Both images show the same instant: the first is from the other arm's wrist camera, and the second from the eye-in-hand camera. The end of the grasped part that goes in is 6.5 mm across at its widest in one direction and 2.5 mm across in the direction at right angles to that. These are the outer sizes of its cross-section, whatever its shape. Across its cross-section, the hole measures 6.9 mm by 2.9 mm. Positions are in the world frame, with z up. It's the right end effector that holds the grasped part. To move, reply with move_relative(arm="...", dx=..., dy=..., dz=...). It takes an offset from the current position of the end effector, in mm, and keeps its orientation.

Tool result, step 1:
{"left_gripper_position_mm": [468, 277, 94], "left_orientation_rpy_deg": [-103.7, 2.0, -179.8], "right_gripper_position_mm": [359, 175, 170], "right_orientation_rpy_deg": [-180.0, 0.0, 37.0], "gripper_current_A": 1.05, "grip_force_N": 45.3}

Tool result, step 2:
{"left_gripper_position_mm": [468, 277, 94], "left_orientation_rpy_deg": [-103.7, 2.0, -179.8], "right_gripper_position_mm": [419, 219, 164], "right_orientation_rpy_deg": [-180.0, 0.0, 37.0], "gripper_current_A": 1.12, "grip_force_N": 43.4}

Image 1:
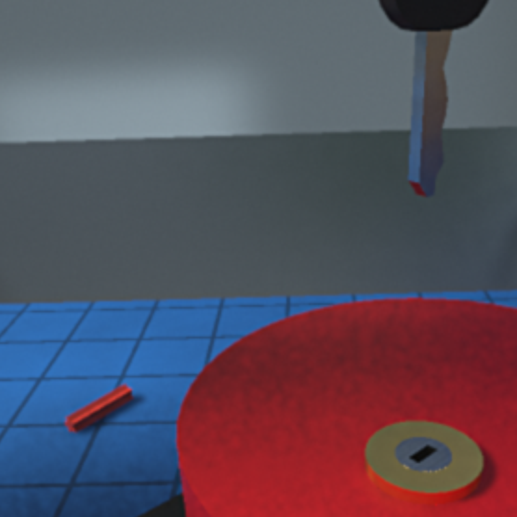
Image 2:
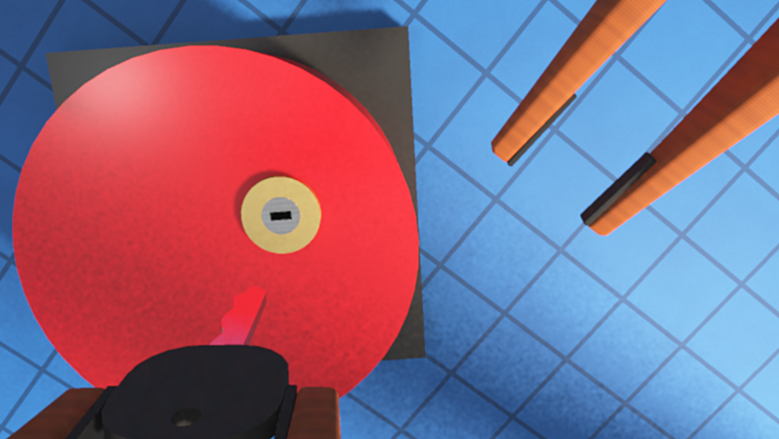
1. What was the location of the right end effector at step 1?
[359, 175, 170]
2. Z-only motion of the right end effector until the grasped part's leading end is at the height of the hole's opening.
move_relative(arm="right", dx=0, dy=0, dz=-58)
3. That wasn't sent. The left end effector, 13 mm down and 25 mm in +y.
move_relative(arm="left", dx=0, dy=25, dz=-13)
